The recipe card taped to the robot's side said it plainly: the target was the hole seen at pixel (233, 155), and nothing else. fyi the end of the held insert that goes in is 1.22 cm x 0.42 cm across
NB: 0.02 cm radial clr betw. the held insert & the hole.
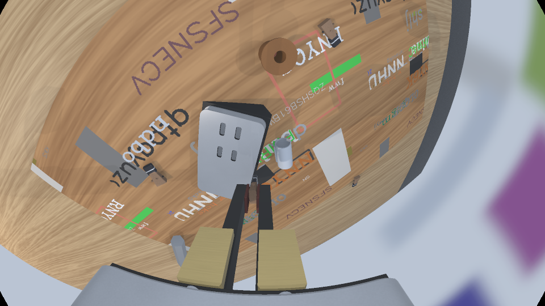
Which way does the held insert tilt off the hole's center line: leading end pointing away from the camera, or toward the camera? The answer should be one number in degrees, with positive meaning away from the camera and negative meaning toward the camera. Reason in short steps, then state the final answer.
Leading end at (255, 179)
20 mm back along its center line: (253, 190)
If it were straight, that would be at (252, 193)
The difference has a component of 2.8 px toward the camera
At about 0.74 px/mm, that's 2.8 / 0.74 = 3.8 mm
Its rear end leans asin(3.8 / 20) = 11° that way, so its leading end points away from the camera
Answer: 11

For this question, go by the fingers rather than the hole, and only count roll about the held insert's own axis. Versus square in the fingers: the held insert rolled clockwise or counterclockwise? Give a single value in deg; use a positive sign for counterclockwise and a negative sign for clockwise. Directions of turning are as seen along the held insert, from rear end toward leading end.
4

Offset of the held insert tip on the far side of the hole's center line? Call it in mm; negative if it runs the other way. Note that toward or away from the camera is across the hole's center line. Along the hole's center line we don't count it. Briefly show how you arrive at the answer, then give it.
Leading end at (255, 179), hole at (233, 155)
Gap along the axis ≈ 1.1 mm
Pushed straight in, it lands at (255, 179)
Its miss has a component of 14.8 px away from the camera
Scale that way ≈ 0.77 px/mm
Offset = 14.8 / 0.77 = 19.2 mm
Answer: 19.2

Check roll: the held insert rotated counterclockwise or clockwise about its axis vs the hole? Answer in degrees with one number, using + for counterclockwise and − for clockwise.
18

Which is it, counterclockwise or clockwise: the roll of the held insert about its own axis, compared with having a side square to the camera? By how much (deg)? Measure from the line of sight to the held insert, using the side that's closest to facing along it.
Counterclockwise, 13°

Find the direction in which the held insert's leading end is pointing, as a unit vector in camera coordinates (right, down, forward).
[0.01, -0.40, 0.92]

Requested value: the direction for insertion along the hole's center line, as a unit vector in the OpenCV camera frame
[0.09, -0.55, 0.83]

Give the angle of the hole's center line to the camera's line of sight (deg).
38°

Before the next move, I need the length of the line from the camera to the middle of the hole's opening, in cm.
18.3 cm
